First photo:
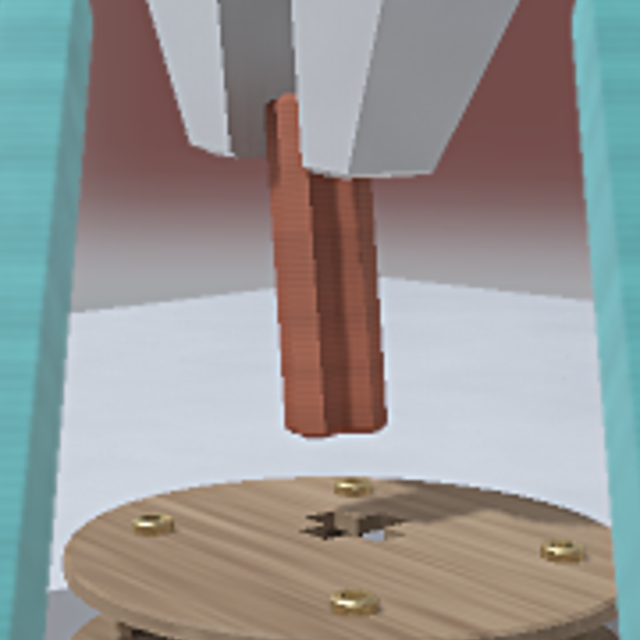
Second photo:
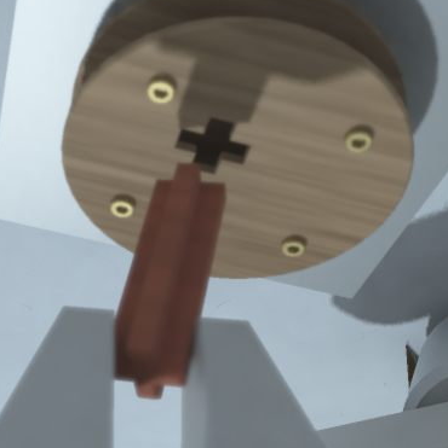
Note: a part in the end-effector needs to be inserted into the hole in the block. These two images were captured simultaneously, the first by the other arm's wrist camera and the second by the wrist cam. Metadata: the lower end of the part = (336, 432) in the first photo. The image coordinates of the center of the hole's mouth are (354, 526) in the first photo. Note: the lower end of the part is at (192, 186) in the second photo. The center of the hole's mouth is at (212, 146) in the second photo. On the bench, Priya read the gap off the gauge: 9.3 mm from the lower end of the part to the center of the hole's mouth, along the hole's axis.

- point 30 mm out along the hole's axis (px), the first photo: (360, 233)
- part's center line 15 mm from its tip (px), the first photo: (326, 287)
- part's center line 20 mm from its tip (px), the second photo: (166, 287)
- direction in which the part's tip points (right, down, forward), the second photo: [0.21, -0.74, 0.64]
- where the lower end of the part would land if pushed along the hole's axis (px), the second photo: (195, 144)
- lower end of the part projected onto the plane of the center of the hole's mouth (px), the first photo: (334, 520)

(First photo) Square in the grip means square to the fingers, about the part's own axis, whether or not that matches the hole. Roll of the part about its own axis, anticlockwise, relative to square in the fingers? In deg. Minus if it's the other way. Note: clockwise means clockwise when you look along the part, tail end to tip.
15.5

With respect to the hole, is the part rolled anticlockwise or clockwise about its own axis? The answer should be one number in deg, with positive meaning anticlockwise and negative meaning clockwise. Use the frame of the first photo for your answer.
21.3

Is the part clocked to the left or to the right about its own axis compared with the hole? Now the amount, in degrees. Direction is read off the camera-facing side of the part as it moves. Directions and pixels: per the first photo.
right, 21.3°

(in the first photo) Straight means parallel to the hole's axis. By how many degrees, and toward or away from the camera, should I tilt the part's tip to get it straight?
5.1 degrees, away from the camera.

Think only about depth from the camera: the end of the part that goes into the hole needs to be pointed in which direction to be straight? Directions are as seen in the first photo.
Away from the camera

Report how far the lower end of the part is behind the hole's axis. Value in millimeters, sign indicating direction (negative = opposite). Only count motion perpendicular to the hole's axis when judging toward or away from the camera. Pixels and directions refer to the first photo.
1.8

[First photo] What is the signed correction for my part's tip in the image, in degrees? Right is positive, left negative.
-4.9°
